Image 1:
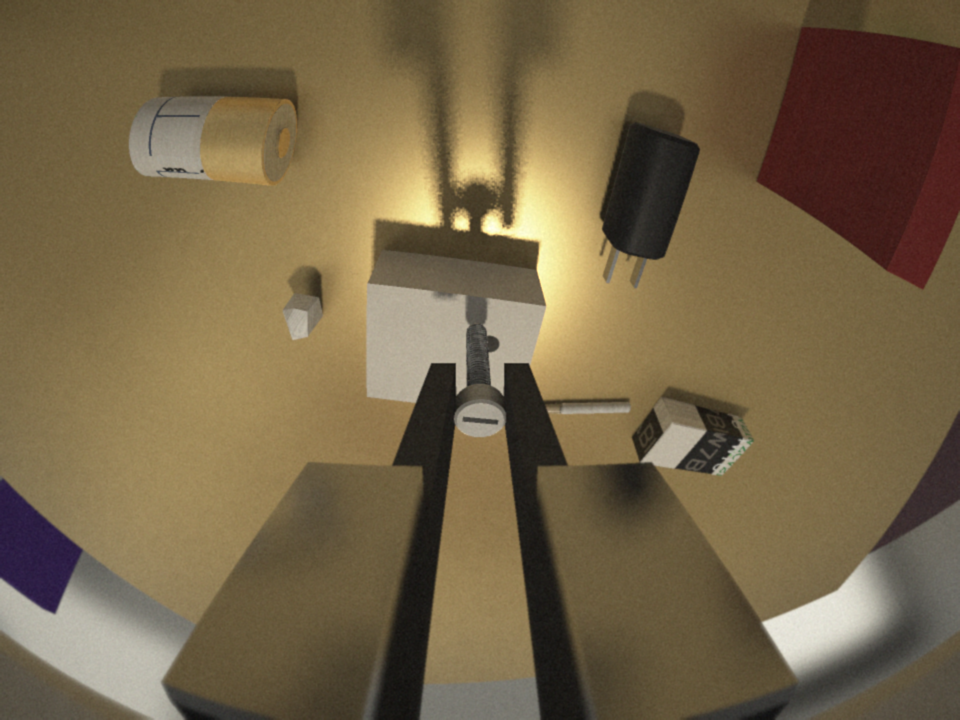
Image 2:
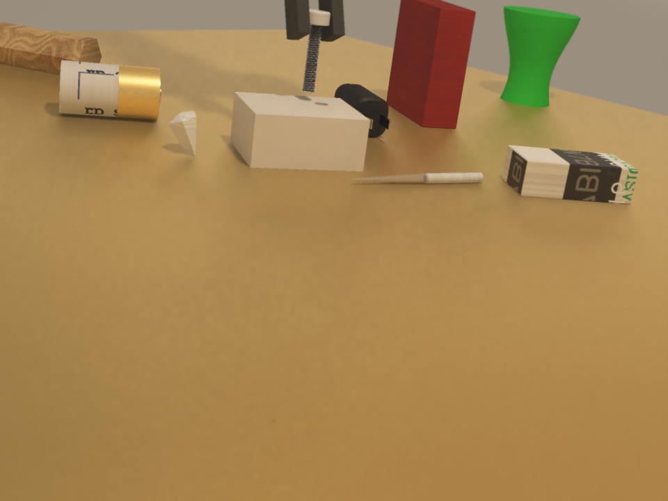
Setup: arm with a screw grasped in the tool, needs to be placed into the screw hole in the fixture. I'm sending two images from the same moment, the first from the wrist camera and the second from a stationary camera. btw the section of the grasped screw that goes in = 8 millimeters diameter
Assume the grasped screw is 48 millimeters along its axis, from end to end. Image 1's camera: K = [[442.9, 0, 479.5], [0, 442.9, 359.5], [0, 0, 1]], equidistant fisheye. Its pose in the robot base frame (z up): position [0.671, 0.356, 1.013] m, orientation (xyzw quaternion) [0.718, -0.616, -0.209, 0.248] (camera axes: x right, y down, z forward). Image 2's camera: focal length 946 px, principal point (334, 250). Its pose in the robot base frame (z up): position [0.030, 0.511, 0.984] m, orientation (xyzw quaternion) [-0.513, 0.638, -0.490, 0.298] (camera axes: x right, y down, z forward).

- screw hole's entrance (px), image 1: (489, 344)
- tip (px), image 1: (476, 331)
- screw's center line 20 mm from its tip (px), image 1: (477, 363)
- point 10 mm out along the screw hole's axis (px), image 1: (489, 359)
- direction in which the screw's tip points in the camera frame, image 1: [-0.03, -0.58, 0.81]
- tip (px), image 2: (308, 91)
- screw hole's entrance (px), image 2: (321, 103)
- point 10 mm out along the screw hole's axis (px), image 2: (323, 87)
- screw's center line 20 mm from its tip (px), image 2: (312, 58)
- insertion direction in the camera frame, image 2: [-0.12, 0.93, 0.34]
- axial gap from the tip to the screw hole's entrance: 0.0052 m
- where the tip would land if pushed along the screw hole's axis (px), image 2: (307, 100)
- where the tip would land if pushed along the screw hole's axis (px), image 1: (476, 324)

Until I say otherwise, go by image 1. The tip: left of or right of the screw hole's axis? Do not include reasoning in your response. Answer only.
left

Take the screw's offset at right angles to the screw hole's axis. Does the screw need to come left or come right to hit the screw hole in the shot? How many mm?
Right, 4.8 mm

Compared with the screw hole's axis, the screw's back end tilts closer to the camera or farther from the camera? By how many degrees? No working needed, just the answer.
2° closer

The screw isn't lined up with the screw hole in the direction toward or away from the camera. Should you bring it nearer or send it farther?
Farther

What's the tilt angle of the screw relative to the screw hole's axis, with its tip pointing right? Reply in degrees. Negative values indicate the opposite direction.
-1

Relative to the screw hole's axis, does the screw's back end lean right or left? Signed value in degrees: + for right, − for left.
1

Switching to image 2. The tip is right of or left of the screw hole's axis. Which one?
left

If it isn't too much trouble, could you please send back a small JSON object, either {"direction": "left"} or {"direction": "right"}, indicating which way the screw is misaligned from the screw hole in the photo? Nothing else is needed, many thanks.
{"direction": "left"}
